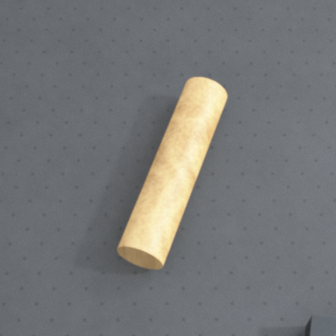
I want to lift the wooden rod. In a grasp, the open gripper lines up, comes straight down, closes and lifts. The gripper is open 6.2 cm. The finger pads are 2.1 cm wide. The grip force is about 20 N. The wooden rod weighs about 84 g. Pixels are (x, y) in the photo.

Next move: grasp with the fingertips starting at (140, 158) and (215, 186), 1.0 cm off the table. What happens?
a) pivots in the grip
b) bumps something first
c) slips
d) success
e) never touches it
d
